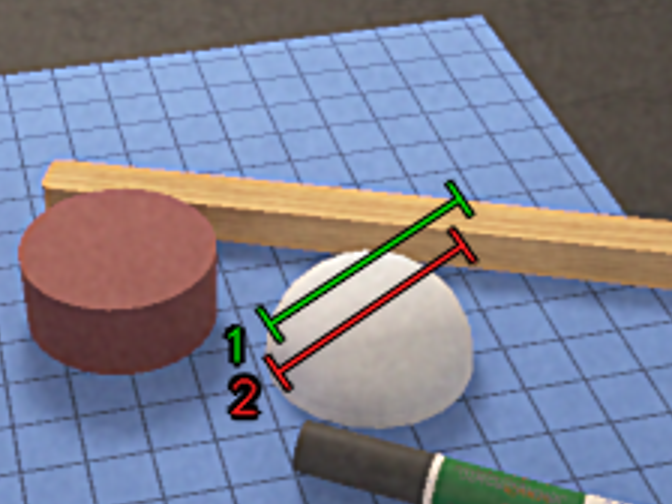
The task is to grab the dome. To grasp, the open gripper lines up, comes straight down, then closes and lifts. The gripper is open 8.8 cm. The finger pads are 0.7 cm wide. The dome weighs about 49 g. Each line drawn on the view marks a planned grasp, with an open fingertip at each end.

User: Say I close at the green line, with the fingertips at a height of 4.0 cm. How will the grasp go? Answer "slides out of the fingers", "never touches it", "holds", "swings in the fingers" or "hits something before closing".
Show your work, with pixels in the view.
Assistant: Open fingertips: [269, 324] and [459, 198]
Way in: clear.
Between the pads: nothing. They close 0.6 cm short of it.
Answer: never touches it
